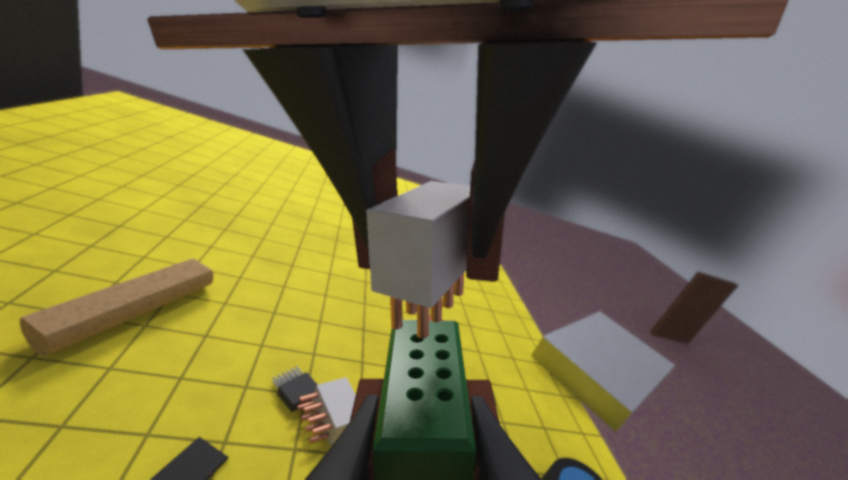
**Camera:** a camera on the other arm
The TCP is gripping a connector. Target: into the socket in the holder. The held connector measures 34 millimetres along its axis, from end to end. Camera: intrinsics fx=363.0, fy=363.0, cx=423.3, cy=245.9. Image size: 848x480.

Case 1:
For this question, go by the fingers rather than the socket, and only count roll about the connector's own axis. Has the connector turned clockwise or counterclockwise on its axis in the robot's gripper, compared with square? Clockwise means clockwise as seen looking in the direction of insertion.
Clockwise

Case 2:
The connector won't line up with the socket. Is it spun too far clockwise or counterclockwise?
It's spun 27° too far clockwise.

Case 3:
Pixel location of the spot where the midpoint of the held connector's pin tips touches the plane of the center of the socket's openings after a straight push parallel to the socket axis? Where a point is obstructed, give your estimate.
[429, 352]

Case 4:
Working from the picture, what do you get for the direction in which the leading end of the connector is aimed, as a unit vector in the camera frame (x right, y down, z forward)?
[-0.01, 0.92, 0.39]

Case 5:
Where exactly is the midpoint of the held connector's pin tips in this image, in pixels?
[429, 308]

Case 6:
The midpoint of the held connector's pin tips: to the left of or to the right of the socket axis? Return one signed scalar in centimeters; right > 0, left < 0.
-0.01

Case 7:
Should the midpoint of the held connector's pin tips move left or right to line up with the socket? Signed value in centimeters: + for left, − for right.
-0.01

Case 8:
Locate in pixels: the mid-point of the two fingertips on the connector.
[430, 259]

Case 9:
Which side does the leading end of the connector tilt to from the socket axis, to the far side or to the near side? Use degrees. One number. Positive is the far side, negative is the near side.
0

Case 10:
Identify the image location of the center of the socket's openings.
[429, 363]

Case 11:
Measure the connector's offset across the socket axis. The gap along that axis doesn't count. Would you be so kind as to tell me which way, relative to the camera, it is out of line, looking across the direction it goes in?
Away from the camera

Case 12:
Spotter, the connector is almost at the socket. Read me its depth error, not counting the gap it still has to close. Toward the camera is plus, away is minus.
-5.1 mm

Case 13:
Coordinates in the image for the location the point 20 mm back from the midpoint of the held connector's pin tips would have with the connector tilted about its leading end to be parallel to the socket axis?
[430, 245]

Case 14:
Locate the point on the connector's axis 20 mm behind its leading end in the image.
[430, 245]
